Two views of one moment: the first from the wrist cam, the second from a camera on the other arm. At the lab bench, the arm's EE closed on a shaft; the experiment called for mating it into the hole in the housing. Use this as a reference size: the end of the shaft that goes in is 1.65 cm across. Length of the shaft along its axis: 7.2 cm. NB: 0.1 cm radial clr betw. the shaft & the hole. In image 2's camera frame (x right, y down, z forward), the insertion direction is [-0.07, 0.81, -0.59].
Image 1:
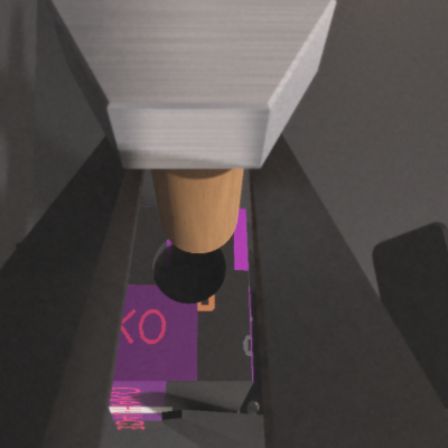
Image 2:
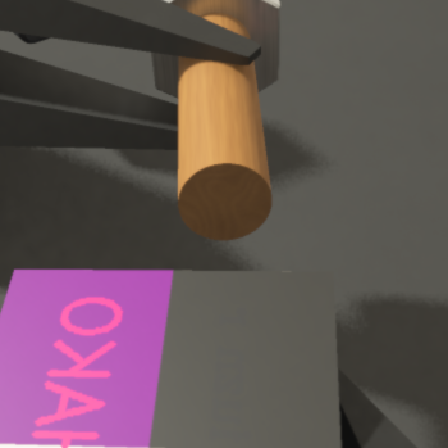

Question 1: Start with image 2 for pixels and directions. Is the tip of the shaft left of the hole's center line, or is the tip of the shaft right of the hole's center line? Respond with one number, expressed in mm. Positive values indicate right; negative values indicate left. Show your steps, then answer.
Leading end at [225, 203], hole at [214, 338]
Gap along the axis ≈ 29.4 mm
Pushed straight in, it lands at [214, 335]
Its miss has a component of 0.8 px left
Scale that way ≈ 6.59 px/mm
Offset = 0.8 / 6.59 = 0.1 mm
Answer: -0.1
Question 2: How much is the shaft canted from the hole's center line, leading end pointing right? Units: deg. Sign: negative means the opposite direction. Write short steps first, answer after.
Leading end at [225, 203]
50 mm back along its center line: [216, 63]
If it were straight, that would be at [238, 48]
The difference has a component of 21.1 px left
At about 4.57 px/mm, that's 21.1 / 4.57 = 4.6 mm
Its rear end leans asin(4.6 / 50) = 5° that way, so its leading end points right
Answer: 5
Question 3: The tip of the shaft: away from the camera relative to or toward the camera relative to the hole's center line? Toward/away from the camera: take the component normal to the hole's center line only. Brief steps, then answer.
Image 2: leading end at [225, 203], hole at [214, 338]
Image 1: leading end at [199, 215], hole at [189, 266]
Let g be the gap along the axis, d the offset away from image 2's camera, and s the offset to the right in image 2
s ≈ -0.1 mm
In image 2 it looks 23.7 mm out along the axis: 0.79 g - 0.62 d = 23.7
In image 1 it looks 0.9 mm across the axis (right is positive): -0.98 d - 0.19 s = 0.9
Solving: g = 29.3 mm, d = -0.9 mm
Answer: toward
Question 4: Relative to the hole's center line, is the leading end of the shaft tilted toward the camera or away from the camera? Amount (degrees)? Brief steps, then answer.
Leading end at [225, 203]
50 mm back along its center line: [216, 63]
If it were straight, that would be at [238, 48]
The difference has a component of 15.8 px away from the camera
At about 4.31 px/mm, that's 15.8 / 4.31 = 3.7 mm
Its rear end leans asin(3.7 / 50) = 4° that way, so its leading end points toward the camera
Answer: 4° toward
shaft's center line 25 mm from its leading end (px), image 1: [197, 166]
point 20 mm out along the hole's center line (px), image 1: [193, 233]
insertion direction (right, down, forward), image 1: [-0.10, 0.60, 0.79]
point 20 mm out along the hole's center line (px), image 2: [222, 245]
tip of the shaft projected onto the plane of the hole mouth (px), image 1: [193, 267]
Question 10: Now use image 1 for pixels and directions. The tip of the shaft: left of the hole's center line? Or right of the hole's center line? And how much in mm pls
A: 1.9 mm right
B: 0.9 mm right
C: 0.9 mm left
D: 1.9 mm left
B
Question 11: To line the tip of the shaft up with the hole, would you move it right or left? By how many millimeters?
0.9 mm left
